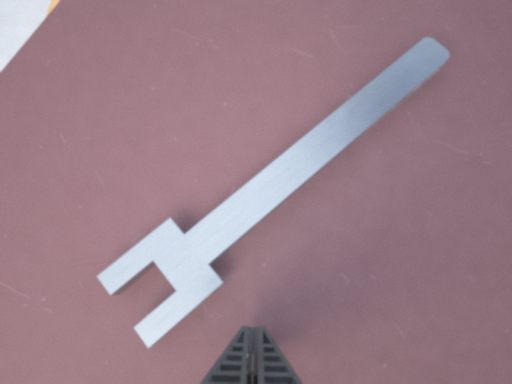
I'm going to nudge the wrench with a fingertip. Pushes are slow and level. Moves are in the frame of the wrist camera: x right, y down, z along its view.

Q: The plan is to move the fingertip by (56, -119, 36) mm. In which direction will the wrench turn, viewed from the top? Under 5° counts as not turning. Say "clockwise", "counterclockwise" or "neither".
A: counterclockwise
